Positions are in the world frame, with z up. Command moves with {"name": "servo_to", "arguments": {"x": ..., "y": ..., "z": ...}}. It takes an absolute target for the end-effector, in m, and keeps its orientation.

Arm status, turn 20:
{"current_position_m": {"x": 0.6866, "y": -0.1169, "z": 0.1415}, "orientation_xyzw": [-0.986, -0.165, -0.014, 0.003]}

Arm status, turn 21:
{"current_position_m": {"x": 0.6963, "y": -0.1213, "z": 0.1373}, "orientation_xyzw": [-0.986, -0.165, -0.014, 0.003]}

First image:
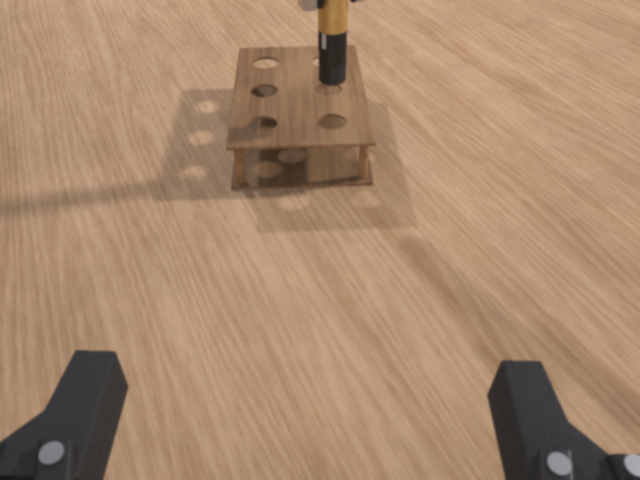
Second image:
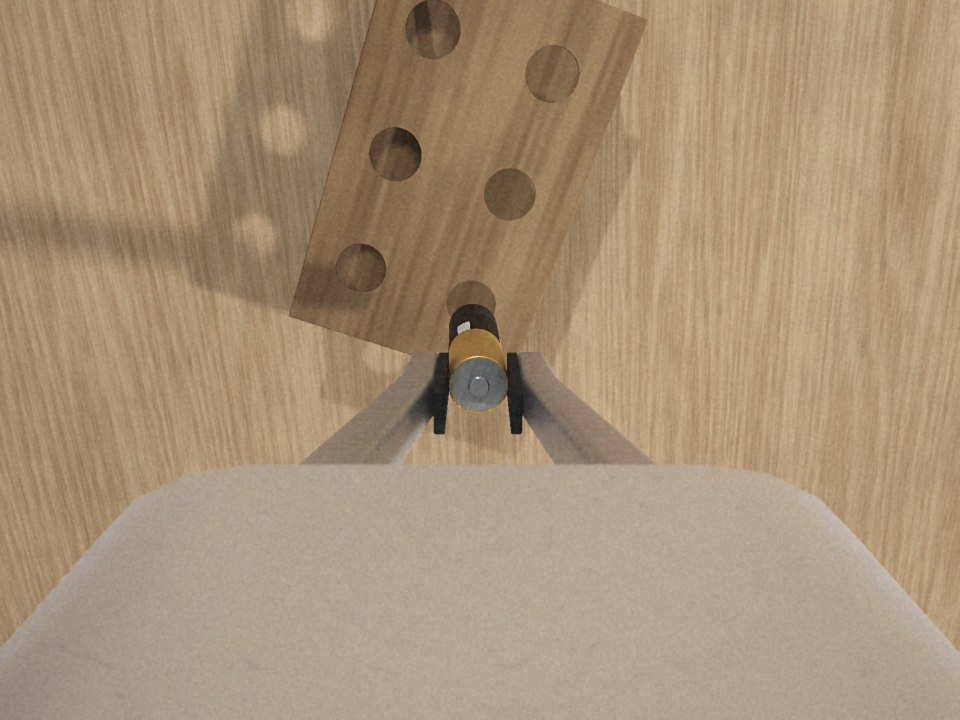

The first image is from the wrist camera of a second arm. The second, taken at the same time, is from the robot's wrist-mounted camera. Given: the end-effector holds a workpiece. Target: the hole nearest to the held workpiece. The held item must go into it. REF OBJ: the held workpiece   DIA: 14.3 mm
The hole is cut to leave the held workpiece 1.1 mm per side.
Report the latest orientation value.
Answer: [-0.986, -0.165, -0.014, 0.003]
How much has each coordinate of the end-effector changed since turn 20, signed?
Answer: {"x": 0.0097, "y": -0.0044, "z": -0.0042}
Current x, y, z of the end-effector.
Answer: {"x": 0.6963, "y": -0.1213, "z": 0.1373}
